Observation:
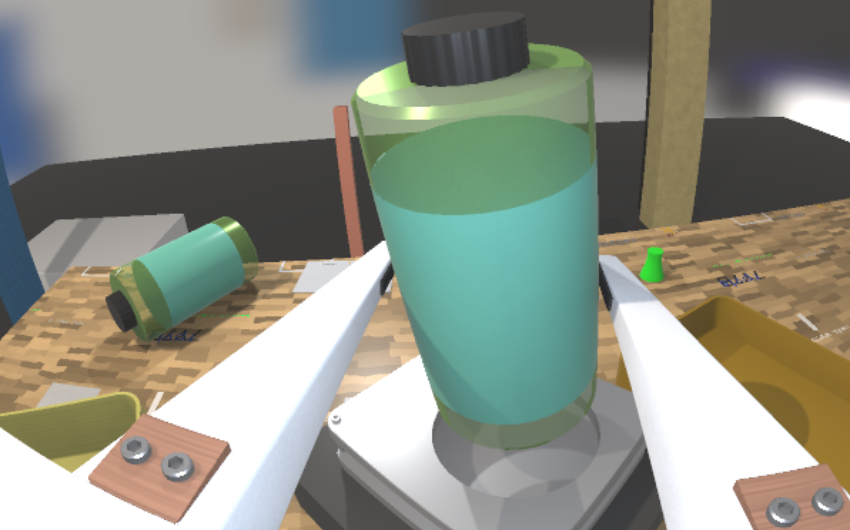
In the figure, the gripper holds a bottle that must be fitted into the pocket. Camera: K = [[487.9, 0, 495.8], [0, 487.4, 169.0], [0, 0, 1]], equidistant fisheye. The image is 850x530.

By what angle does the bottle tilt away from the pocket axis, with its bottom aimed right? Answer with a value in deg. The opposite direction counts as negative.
6
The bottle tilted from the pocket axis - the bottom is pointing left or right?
Right
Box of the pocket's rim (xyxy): [432, 374, 599, 497]
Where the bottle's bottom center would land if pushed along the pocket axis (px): (515, 410)
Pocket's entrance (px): (516, 429)
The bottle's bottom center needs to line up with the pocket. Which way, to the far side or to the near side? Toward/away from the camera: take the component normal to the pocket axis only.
Near side
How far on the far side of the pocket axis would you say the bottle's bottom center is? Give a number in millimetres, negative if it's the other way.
10
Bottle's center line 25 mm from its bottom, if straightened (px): (516, 335)
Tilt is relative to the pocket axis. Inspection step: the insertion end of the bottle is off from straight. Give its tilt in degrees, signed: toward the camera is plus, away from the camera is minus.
-7°
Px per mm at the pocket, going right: 2.6
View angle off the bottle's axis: 39 degrees
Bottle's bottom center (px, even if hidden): (515, 385)
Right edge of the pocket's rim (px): (599, 428)
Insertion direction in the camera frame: [0.01, 0.95, 0.32]
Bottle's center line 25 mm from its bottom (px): (509, 341)
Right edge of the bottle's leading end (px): (590, 380)
